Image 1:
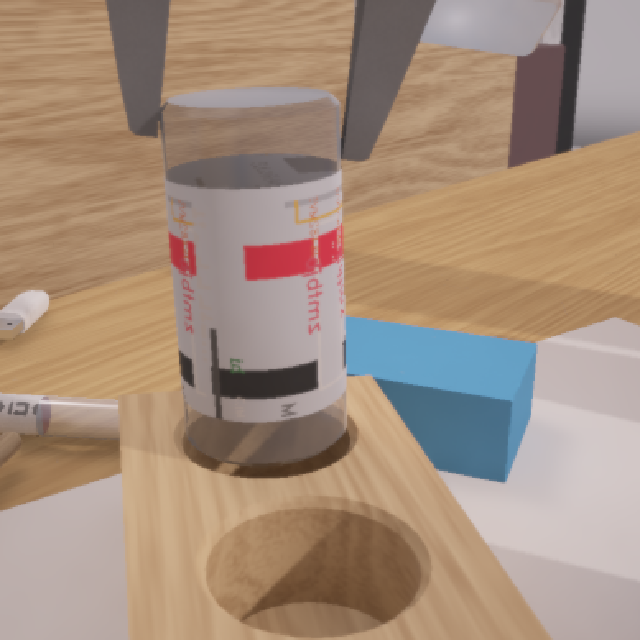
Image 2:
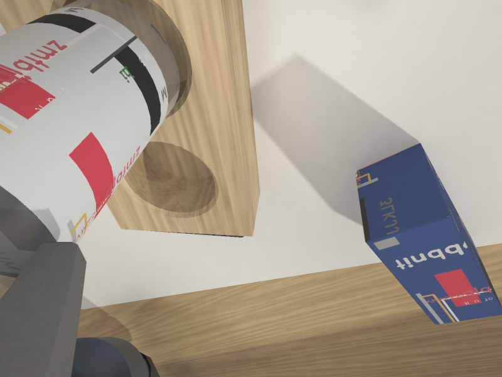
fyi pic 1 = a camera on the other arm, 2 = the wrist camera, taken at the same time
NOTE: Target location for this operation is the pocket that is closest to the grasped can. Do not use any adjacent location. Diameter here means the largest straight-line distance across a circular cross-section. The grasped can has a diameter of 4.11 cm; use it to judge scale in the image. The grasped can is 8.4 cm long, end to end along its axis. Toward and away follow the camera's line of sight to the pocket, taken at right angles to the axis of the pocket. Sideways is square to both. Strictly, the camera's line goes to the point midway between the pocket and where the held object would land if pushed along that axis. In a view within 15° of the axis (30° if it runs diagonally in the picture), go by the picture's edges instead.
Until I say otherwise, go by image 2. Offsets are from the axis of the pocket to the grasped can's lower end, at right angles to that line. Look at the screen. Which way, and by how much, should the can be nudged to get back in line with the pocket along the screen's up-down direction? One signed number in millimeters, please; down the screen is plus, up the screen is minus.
-1.0 mm
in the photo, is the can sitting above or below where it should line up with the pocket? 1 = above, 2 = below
2
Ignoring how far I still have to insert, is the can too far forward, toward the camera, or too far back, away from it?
It's too far back.
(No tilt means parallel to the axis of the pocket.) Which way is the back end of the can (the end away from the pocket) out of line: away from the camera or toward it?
Away from the camera
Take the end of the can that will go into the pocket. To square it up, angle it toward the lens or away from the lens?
Away from the lens
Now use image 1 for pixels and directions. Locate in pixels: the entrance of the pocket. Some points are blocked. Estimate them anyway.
x=266, y=431
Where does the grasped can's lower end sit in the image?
x=266, y=429
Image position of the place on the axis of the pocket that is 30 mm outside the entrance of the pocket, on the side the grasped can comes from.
x=265, y=322
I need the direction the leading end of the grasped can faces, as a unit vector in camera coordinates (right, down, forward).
[0.03, 0.95, 0.31]
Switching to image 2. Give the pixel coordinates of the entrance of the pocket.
x=122, y=60
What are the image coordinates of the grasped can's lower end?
x=122, y=65
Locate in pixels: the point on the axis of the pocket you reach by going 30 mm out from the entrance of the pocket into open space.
x=74, y=106
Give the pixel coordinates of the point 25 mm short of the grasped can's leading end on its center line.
x=79, y=102
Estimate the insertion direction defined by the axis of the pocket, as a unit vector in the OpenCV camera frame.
[0.13, -0.70, 0.71]
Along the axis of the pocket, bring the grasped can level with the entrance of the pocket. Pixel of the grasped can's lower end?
x=123, y=64
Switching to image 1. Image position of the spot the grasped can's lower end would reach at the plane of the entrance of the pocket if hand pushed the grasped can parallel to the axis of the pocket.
x=266, y=433
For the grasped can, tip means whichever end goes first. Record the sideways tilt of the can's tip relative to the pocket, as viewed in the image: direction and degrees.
Right, 3°
